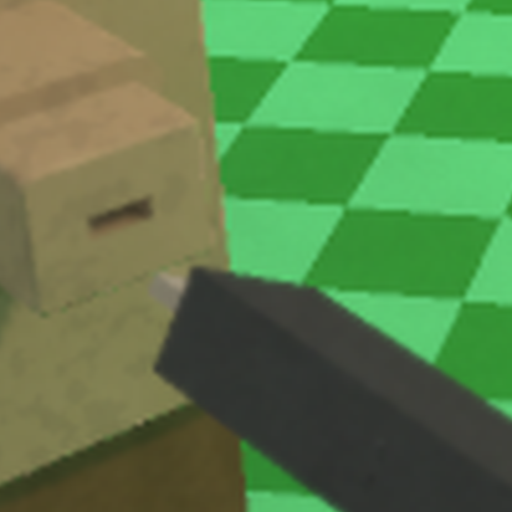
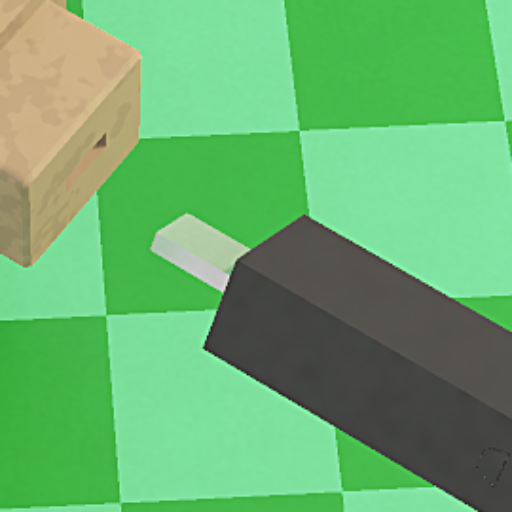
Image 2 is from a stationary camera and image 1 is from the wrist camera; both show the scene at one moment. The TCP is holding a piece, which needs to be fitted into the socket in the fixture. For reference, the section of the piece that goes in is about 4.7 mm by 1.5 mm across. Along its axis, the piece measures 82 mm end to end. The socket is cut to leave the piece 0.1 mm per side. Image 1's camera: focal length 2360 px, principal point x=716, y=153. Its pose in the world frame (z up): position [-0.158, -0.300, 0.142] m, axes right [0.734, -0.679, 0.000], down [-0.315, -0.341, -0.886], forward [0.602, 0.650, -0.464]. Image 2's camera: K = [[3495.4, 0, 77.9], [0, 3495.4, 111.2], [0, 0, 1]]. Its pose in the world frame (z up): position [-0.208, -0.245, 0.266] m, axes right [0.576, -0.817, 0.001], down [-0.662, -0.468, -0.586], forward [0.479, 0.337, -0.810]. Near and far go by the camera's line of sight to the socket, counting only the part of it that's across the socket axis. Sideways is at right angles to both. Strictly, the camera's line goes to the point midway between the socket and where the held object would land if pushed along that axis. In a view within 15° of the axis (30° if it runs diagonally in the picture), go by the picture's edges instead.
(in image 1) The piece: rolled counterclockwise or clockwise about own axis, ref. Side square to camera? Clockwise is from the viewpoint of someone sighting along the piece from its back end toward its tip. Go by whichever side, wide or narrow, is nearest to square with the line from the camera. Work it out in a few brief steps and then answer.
Across its tip, its midline runs from x=174, y=296 to x=181, y=277
Square to the camera, that would run from x=171, y=295 to x=184, y=278
So it's rolled about 21° counterclockwise
=> counterclockwise
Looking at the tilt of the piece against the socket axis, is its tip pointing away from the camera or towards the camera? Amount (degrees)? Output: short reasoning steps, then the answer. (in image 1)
If it were straight, the piece would be seen about 40° from end-on
It's seen about 40° from end-on
Its back end leans 40 - 40 = 0°
=> 0°
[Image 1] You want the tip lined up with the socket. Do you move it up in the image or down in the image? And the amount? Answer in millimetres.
up, 1.7 mm
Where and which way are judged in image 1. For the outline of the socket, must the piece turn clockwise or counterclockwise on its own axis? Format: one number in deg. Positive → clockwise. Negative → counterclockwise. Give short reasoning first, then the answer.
Across its tip, its midline runs from x=174, y=296 to x=181, y=277
Matched to the socket, that would run from x=178, y=296 to x=176, y=277
So it's rolled about 30° clockwise
=> -30
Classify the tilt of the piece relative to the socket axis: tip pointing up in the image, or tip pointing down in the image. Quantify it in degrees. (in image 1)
0°
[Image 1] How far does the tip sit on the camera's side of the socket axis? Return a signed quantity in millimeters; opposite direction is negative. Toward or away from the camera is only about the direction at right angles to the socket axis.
-1.9
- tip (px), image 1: x=177, y=286
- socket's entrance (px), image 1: x=120, y=217
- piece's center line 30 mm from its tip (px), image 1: x=436, y=470
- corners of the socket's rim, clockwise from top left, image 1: x=87, y=218, x=150, y=195, x=153, y=217, x=90, y=240
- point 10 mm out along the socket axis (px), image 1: x=195, y=269
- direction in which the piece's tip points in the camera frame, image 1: [-0.68, -0.34, 0.65]
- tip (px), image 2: x=168, y=231
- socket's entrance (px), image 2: x=86, y=162
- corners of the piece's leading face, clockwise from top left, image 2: x=155, y=232, x=187, y=212, x=180, y=229, x=149, y=249
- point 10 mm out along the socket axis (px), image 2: x=201, y=228
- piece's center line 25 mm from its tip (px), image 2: x=465, y=403
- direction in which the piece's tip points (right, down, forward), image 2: [-0.82, -0.47, 0.34]
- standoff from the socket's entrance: 7.3 mm
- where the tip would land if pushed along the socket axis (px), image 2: x=85, y=182
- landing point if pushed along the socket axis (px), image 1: x=124, y=248
